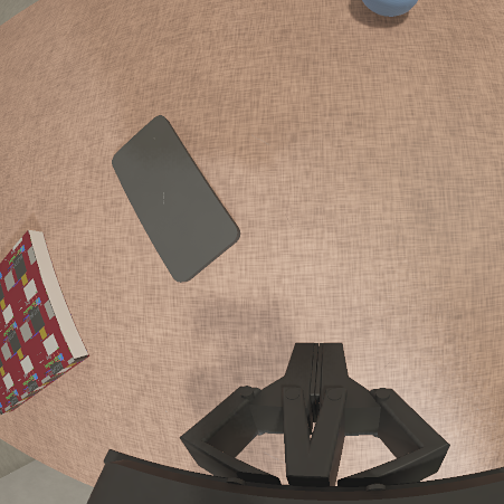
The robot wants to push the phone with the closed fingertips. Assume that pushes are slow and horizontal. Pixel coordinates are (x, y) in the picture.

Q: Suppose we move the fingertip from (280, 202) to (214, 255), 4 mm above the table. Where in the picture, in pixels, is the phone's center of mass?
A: (167, 193)

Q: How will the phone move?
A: It slides, and turns clockwise by about 20° (seen from above).
